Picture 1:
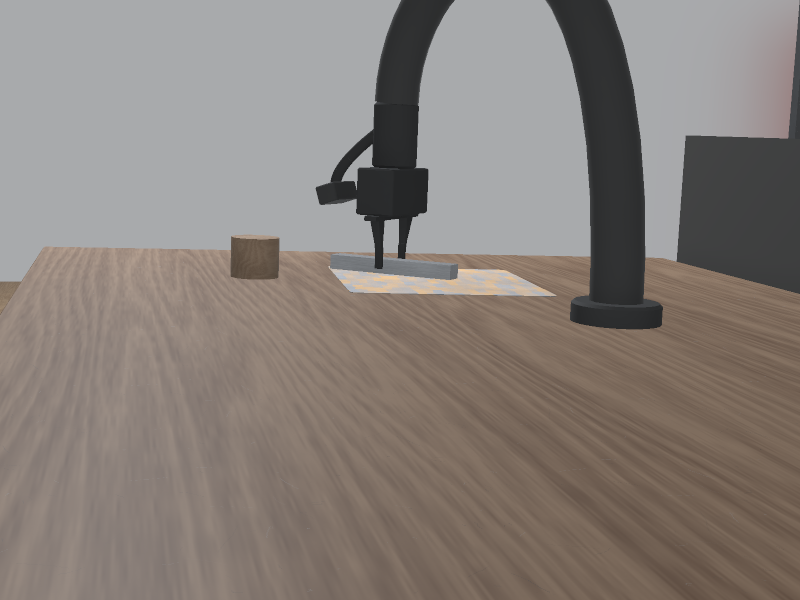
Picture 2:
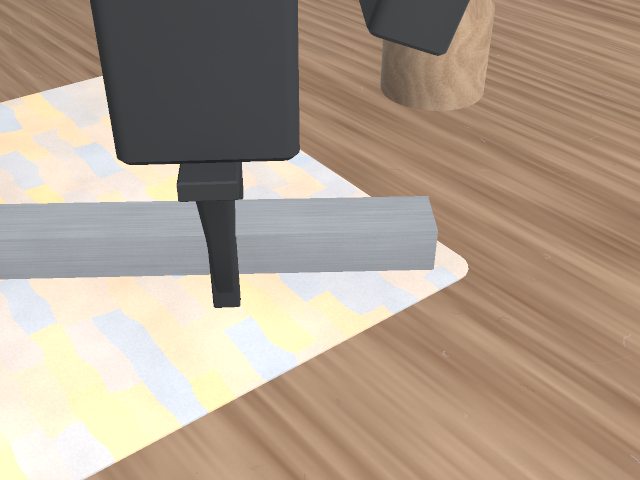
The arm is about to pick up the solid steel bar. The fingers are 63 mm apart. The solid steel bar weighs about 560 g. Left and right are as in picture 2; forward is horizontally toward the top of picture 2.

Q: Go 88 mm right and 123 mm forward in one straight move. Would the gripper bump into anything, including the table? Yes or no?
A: Yes
